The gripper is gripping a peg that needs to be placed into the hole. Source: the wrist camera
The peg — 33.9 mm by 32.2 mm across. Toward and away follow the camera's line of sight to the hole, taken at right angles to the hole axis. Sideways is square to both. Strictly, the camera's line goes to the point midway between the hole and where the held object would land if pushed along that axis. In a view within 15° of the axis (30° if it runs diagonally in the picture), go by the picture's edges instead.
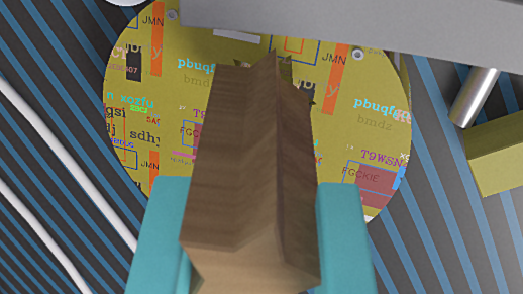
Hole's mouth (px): (268, 92)
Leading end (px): (257, 90)
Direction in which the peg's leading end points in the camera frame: [0.04, -0.63, 0.78]
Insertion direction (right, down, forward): [0.24, -0.64, 0.73]
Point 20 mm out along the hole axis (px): (256, 119)
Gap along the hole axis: 0.94 cm
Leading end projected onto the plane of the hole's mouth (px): (263, 79)
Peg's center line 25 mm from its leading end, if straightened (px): (239, 126)

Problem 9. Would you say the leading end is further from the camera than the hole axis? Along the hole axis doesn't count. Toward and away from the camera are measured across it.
No

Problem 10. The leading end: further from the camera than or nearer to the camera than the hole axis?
Nearer

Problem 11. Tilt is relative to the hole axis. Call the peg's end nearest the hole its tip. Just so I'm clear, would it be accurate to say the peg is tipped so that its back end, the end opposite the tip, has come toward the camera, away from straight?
Yes

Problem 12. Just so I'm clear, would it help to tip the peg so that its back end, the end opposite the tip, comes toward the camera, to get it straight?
No

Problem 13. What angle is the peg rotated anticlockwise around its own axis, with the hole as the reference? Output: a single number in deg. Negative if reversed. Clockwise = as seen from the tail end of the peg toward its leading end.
+6

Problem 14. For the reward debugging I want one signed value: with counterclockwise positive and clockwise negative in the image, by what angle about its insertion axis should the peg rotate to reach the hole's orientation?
-6°

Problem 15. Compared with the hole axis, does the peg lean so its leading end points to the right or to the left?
Left

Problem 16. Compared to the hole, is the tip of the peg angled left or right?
Left.
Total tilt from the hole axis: 12°
